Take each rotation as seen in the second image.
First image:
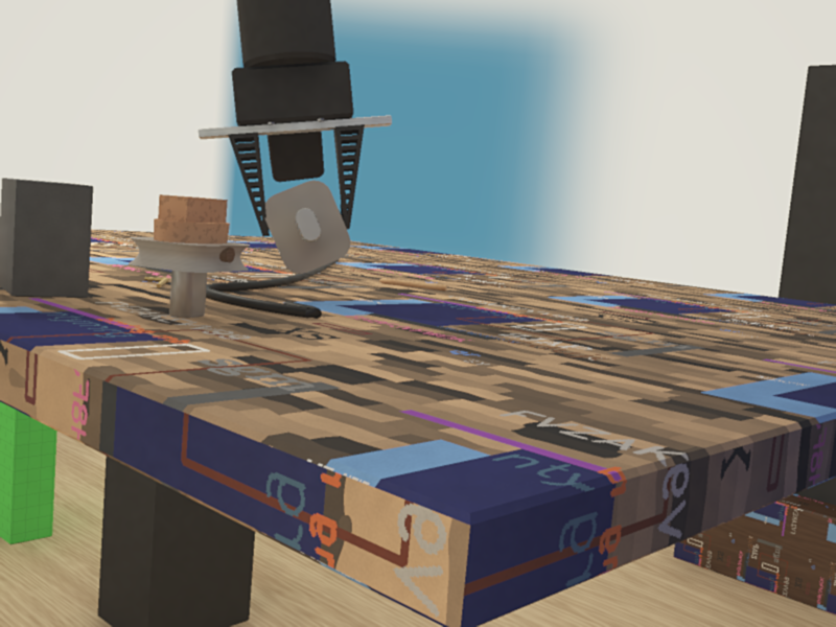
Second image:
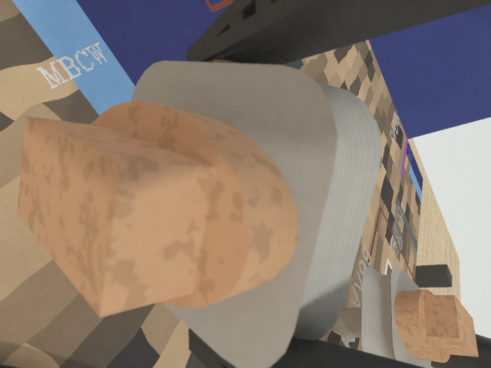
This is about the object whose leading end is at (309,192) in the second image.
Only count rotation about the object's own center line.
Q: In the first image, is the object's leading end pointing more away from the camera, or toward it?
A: toward
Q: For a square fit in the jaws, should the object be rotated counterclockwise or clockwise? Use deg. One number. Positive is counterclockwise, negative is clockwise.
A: 17
